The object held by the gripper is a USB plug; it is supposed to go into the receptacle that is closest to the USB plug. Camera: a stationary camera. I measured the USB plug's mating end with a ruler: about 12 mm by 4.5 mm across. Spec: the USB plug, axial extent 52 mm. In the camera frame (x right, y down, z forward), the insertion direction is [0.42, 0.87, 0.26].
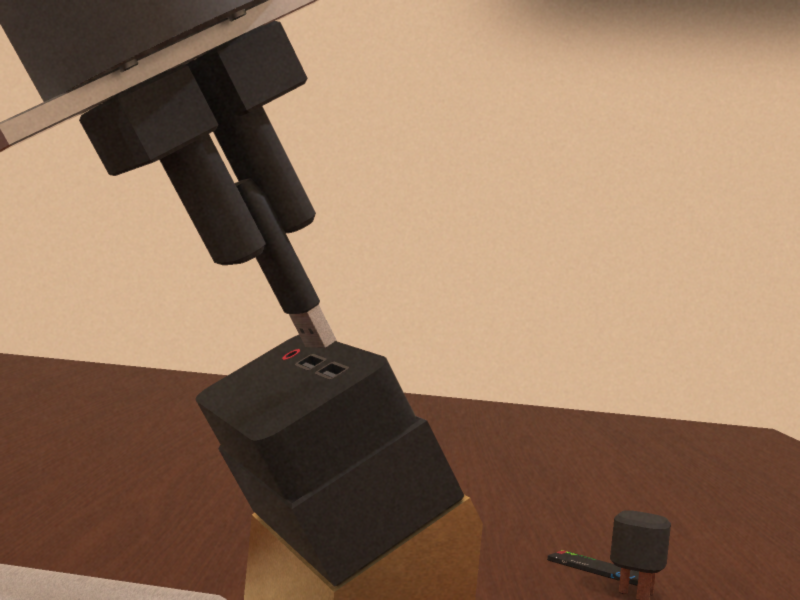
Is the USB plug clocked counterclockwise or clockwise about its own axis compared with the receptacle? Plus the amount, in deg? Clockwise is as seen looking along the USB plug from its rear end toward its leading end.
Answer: counterclockwise, 11 degrees
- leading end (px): (321, 344)
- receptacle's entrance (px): (331, 370)
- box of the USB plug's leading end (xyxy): [305, 339, 337, 348]
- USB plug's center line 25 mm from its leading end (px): (281, 267)
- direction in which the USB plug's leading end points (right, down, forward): [0.42, 0.87, 0.26]
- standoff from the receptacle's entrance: 8.4 mm
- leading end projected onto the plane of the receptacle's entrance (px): (334, 369)
